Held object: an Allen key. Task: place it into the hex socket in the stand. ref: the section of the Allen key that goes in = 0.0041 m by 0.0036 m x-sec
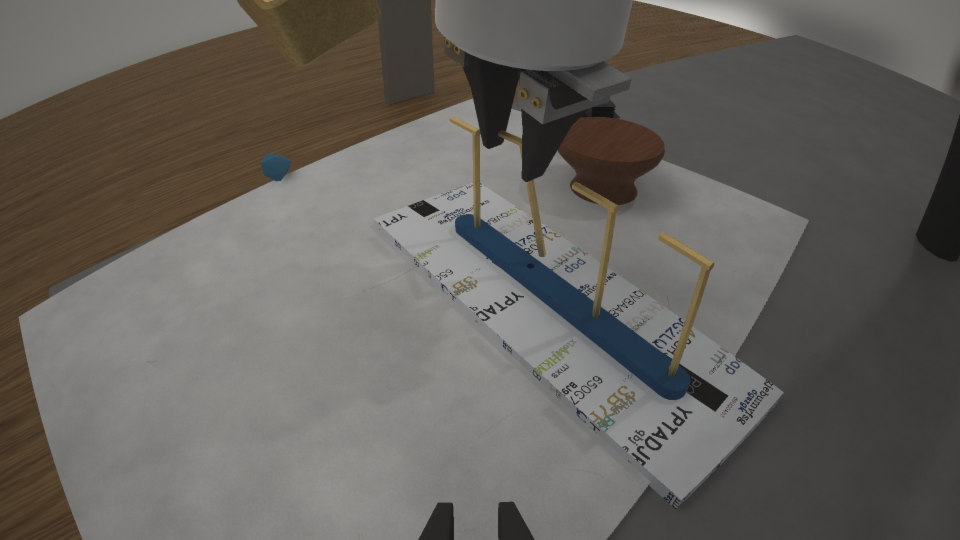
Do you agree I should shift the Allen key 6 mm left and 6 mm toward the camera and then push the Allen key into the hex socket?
Not yet. Swing the Allen key's back end 11.5° right and 2.7° toward the camera, pivoting on its tip. Turn it 8.9° counterclockwise, as seen from its back end. Then make that move, and push it straight in.
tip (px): (542, 255)
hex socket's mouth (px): (530, 266)
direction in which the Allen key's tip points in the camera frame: [0.20, 0.81, 0.54]
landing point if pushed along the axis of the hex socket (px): (542, 260)
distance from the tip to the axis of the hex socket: 9 mm
